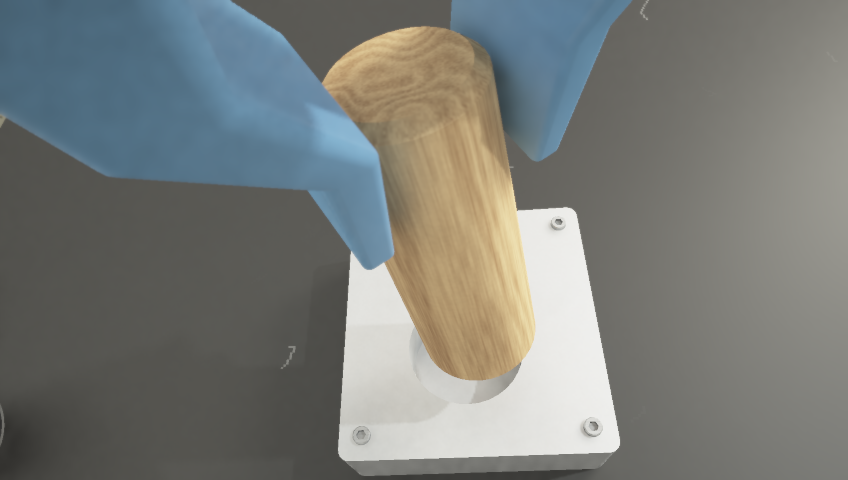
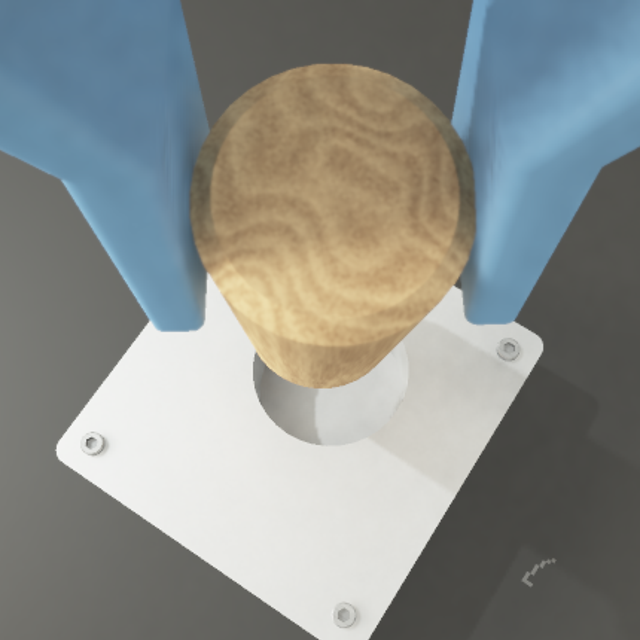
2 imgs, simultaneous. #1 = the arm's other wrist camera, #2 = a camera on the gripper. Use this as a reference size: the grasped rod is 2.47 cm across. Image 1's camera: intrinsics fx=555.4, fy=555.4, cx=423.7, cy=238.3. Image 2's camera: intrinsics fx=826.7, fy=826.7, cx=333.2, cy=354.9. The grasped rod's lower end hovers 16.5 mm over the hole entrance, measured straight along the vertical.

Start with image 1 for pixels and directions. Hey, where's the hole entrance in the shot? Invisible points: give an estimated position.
(465,346)

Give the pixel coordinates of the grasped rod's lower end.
(479,332)

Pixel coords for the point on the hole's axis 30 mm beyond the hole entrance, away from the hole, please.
(460,294)

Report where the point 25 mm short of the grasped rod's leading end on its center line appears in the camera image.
(458,266)

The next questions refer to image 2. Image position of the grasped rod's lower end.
(321,314)

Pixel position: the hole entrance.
(330,368)

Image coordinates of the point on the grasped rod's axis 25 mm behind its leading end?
(324,287)

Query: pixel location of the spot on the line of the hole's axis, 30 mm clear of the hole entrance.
(328,313)

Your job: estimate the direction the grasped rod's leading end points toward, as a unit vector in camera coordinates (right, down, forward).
[-0.03, 0.10, 0.99]

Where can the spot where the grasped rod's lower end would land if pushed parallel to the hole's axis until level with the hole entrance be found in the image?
(323,344)

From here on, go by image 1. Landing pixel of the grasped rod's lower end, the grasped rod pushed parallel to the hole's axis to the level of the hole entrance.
(480,358)

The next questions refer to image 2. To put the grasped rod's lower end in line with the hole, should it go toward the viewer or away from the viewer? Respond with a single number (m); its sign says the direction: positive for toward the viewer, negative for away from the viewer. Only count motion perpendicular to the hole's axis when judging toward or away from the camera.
0.0047

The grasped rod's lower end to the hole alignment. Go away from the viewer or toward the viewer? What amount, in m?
0.0047 m toward

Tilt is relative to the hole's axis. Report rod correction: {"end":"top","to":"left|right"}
{"end":"top","to":"left"}

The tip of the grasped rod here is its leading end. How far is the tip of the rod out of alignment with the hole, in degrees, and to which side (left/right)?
2 degrees, left

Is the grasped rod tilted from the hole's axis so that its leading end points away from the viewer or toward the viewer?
Away

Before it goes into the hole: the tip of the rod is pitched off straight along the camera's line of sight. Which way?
Away from the lens
